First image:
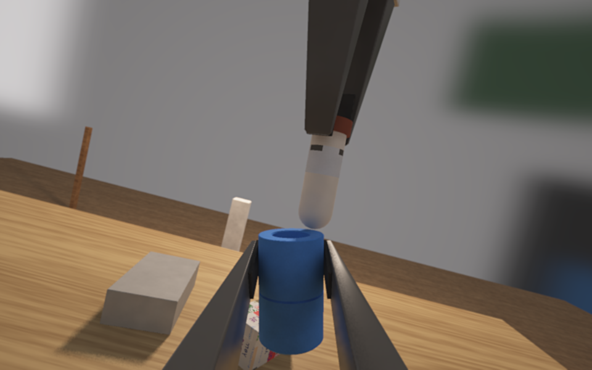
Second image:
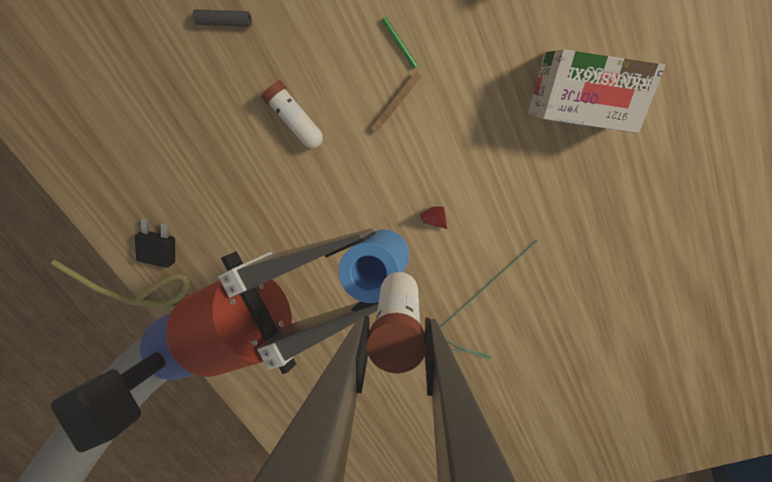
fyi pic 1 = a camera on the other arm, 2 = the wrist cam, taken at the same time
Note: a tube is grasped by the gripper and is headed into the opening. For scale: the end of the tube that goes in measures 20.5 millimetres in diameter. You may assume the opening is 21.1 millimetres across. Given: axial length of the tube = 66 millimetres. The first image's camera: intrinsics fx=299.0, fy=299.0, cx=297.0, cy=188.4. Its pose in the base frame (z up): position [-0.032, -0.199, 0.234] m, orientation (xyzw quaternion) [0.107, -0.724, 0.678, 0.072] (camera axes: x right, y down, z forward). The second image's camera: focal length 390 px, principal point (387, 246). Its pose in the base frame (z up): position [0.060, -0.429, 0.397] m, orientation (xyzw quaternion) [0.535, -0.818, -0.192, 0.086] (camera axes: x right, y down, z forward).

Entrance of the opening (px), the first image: (291, 233)
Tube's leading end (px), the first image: (312, 228)
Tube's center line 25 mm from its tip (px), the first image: (319, 187)
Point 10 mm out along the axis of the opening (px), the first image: (291, 216)
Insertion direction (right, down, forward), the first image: [0.00, 1.00, 0.05]
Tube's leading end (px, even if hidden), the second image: (399, 283)
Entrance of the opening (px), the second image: (368, 273)
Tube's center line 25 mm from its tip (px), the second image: (398, 302)
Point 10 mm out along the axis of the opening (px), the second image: (364, 277)
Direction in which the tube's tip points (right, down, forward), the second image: [0.05, -0.32, 0.94]
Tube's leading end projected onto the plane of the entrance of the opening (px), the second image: (399, 282)
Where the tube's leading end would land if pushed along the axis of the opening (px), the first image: (312, 229)
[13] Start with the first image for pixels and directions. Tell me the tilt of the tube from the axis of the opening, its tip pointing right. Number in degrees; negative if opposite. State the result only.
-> -10
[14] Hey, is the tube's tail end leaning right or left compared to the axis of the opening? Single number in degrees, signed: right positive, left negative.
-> 10
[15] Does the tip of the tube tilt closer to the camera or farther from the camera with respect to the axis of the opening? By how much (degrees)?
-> 2 deg closer
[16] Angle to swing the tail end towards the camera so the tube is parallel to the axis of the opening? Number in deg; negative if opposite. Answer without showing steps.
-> 2
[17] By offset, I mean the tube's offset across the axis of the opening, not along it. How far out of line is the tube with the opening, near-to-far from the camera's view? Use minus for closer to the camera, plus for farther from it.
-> +15 mm
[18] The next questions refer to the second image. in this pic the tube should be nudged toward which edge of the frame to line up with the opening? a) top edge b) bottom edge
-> a
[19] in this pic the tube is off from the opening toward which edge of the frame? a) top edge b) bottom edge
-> b
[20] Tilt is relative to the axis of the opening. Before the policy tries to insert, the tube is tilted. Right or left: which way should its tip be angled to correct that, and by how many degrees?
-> Right, 6 degrees
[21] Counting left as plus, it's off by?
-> -18 mm
